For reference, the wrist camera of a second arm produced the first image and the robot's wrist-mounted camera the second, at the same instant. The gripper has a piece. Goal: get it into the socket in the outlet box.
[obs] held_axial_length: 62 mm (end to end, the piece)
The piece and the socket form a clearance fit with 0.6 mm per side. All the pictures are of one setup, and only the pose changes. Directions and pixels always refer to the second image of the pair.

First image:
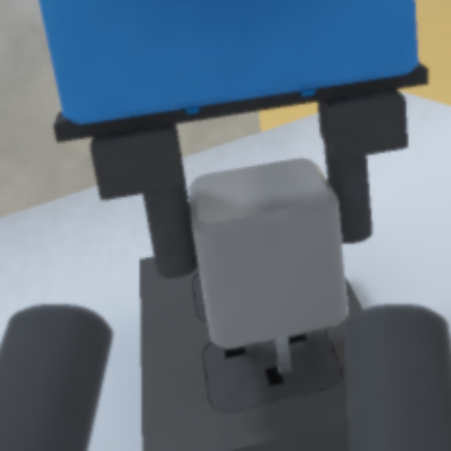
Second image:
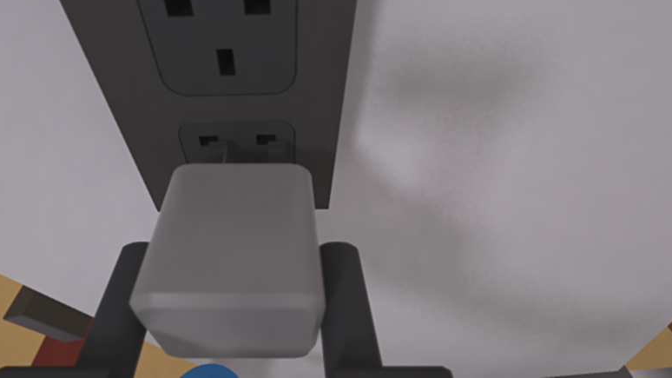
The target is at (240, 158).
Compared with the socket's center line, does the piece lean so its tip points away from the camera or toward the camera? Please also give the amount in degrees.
0 degrees
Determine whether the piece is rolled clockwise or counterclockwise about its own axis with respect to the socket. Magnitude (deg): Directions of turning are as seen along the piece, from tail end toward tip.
clockwise, 2 degrees
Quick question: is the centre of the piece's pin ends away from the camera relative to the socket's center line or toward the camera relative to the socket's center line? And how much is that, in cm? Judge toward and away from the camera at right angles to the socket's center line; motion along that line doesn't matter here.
toward, 0.1 cm
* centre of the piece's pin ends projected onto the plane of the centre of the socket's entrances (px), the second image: (249, 158)
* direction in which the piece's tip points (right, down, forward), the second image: [0.00, -0.67, 0.74]

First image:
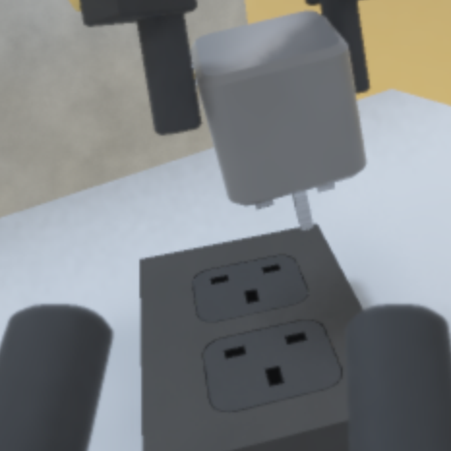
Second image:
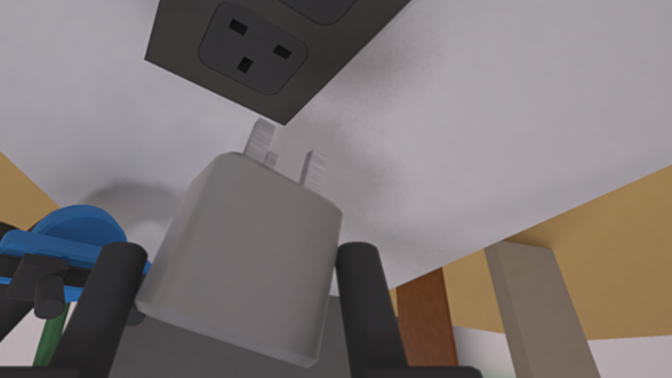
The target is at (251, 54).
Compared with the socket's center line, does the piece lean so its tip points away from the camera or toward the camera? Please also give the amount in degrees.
toward, 4 degrees
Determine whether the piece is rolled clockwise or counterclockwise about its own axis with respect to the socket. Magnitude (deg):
clockwise, 1 degree
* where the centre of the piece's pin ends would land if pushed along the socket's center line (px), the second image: (292, 61)
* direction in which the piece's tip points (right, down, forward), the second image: [0.27, -0.81, 0.52]

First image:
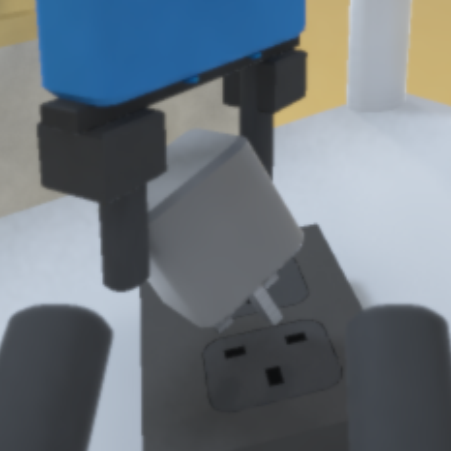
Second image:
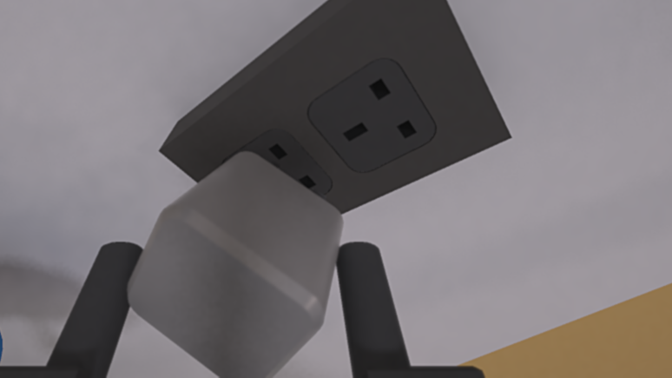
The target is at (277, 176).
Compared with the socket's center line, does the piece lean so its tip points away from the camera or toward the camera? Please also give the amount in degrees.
away, 17 degrees
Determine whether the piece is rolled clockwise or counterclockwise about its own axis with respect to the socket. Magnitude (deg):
counterclockwise, 24 degrees
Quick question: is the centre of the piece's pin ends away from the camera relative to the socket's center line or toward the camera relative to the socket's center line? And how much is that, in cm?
toward, 0.4 cm
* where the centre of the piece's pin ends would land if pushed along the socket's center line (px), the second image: (285, 171)
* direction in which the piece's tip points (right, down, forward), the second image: [0.30, -0.30, 0.91]

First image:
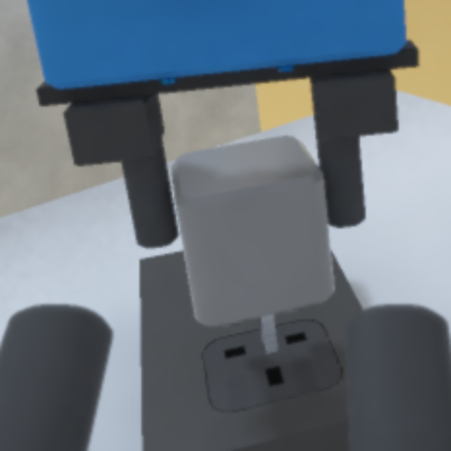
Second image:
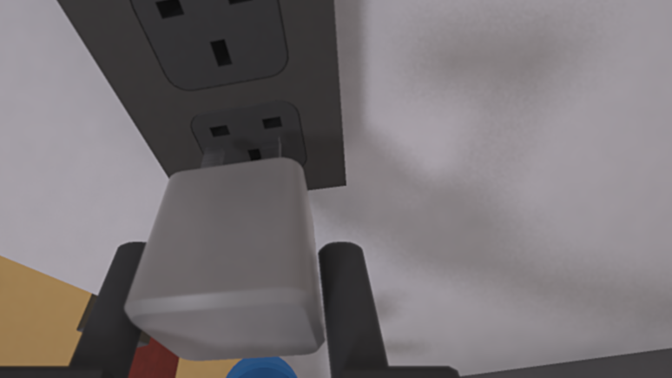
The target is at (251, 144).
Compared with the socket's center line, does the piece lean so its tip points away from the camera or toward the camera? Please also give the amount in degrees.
0 degrees
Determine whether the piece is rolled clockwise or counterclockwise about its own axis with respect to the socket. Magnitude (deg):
0 degrees
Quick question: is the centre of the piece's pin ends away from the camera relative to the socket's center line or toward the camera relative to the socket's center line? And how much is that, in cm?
0.0 cm
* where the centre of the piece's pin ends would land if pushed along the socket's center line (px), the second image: (251, 143)
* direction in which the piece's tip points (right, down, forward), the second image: [0.00, -0.67, 0.74]

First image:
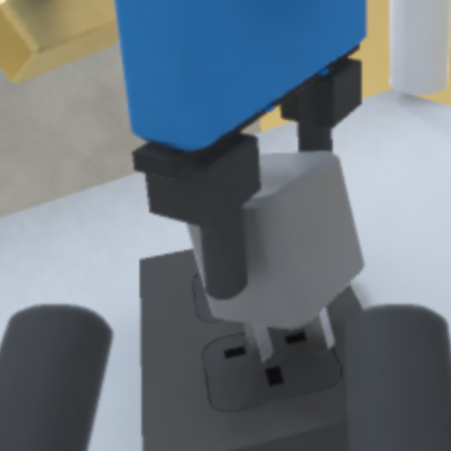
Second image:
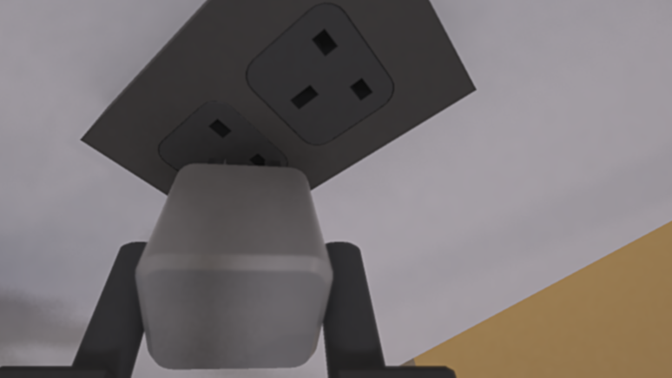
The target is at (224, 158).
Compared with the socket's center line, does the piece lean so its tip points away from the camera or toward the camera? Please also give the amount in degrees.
away, 11 degrees
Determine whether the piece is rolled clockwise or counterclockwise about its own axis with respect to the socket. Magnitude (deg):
counterclockwise, 44 degrees
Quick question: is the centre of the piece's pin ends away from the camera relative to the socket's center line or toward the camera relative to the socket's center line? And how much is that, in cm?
away, 0.8 cm
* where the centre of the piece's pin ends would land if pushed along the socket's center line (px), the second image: (244, 175)
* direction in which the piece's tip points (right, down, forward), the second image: [-0.06, -0.45, 0.89]

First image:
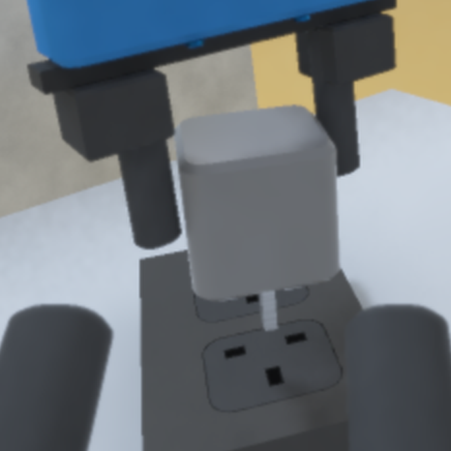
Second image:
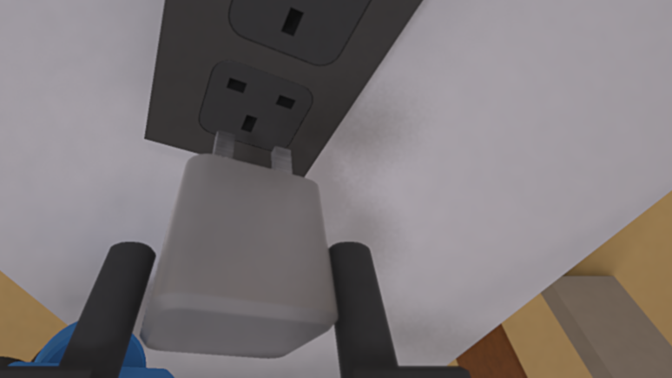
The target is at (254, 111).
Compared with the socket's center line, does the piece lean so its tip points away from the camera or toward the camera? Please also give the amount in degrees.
toward, 3 degrees
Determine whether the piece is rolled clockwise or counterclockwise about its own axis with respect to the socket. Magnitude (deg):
0 degrees
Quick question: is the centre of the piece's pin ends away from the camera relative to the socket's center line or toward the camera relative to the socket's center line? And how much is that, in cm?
away, 0.6 cm
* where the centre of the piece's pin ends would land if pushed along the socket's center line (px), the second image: (250, 121)
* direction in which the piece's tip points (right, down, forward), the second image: [-0.02, -0.71, 0.71]
